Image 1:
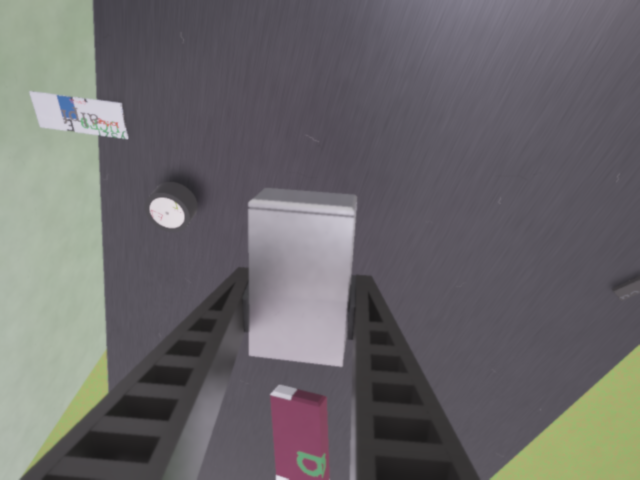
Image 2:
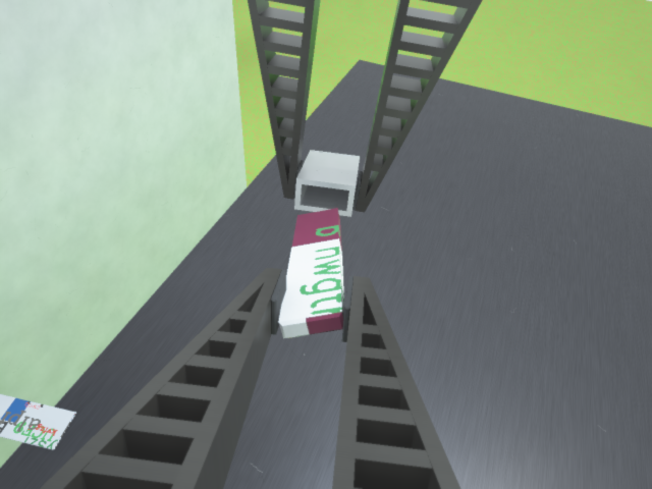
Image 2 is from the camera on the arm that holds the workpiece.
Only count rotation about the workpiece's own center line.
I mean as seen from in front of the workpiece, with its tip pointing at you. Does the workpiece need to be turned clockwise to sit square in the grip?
no
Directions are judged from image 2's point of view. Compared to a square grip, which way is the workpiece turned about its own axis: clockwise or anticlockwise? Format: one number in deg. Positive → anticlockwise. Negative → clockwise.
14.4
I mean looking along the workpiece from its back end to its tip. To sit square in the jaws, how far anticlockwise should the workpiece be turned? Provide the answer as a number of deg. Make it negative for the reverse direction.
-14.4
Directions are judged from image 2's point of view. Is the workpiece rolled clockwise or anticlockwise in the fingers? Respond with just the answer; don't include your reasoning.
anticlockwise
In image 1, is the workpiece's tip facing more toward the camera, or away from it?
toward
